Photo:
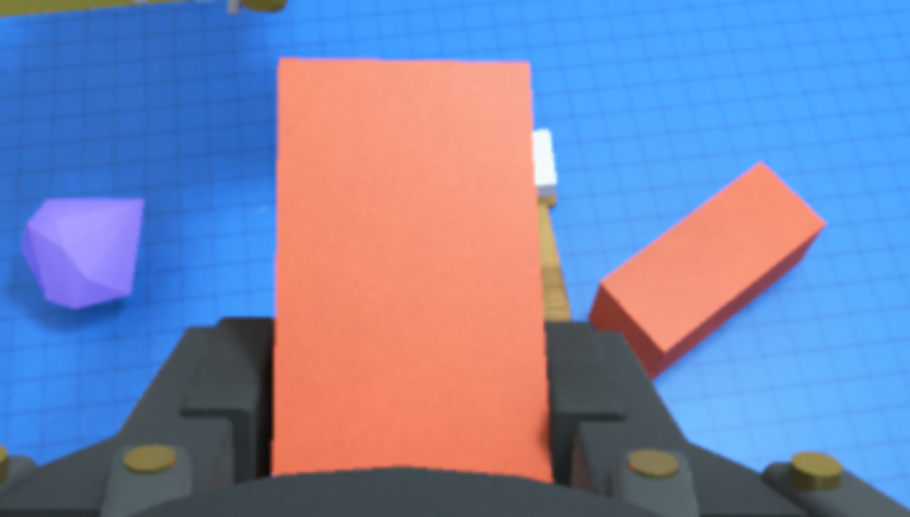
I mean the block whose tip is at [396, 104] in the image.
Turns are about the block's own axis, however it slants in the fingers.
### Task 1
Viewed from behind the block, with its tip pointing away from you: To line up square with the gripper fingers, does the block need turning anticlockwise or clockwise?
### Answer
anticlockwise
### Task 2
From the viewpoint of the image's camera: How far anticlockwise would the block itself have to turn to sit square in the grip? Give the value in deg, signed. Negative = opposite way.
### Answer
4.3
